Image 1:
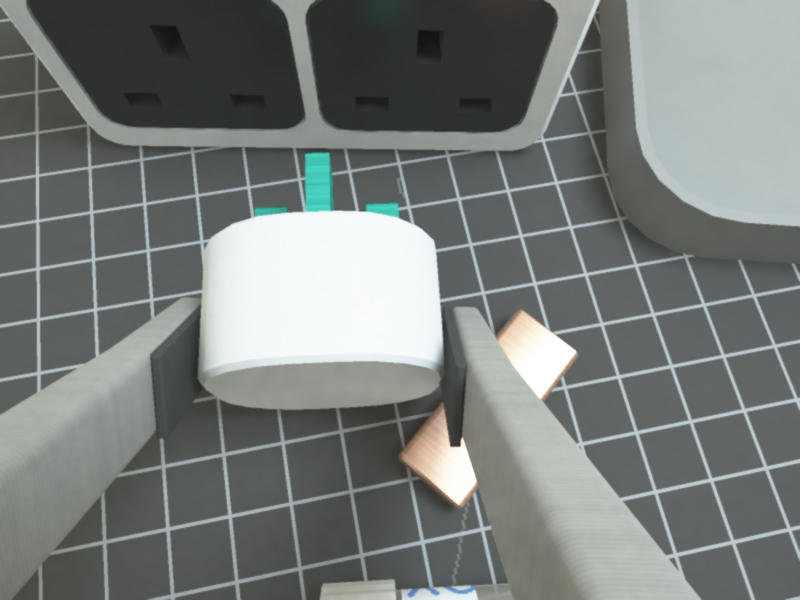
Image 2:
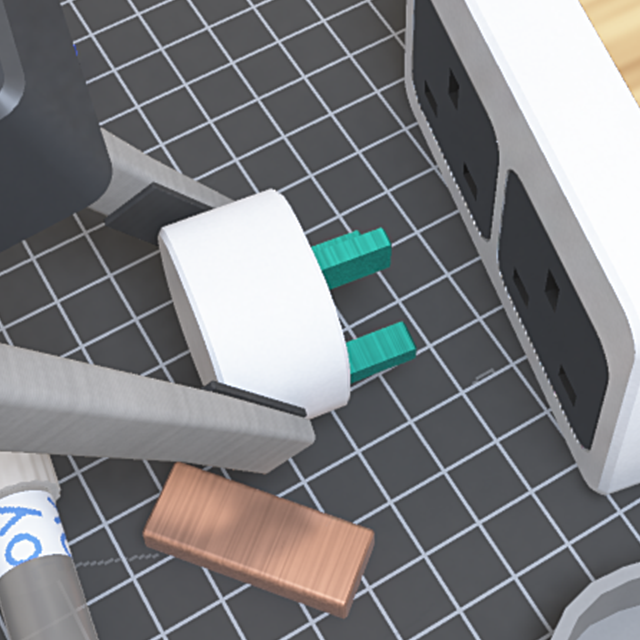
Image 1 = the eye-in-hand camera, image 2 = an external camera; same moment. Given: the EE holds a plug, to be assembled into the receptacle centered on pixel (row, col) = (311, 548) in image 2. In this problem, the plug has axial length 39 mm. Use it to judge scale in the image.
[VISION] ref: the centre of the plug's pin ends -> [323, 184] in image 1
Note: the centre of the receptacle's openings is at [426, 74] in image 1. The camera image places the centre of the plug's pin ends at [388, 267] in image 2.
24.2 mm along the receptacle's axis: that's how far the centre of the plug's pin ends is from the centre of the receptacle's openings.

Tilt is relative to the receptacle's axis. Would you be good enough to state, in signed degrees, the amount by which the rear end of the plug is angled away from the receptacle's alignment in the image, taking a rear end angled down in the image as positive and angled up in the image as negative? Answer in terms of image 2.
+3.0°
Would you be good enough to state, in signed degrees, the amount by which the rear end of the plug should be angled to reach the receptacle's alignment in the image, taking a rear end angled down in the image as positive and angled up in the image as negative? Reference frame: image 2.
-3.0°
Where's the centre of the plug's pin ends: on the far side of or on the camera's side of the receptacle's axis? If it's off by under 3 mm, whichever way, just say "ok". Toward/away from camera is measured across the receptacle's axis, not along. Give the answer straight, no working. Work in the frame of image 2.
Far side
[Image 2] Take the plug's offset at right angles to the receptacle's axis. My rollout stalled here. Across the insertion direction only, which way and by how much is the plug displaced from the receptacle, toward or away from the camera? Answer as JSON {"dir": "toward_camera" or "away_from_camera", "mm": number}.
{"dir": "away_from_camera", "mm": 11}
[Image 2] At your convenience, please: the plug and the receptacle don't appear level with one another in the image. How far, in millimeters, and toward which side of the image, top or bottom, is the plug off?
Toward the top, 17 mm
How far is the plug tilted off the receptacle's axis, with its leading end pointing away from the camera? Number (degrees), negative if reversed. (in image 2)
1.0
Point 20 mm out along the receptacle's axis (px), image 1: [428, 162]
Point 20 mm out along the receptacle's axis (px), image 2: [447, 344]
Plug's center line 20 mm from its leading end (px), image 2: [289, 304]
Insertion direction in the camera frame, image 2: [0.94, -0.27, 0.21]
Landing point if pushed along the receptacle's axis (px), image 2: [506, 230]
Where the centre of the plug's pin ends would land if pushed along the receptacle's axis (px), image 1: [328, 78]
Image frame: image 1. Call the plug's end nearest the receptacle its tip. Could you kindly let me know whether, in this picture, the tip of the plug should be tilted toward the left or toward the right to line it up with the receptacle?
The tip should be tilted toward the right.
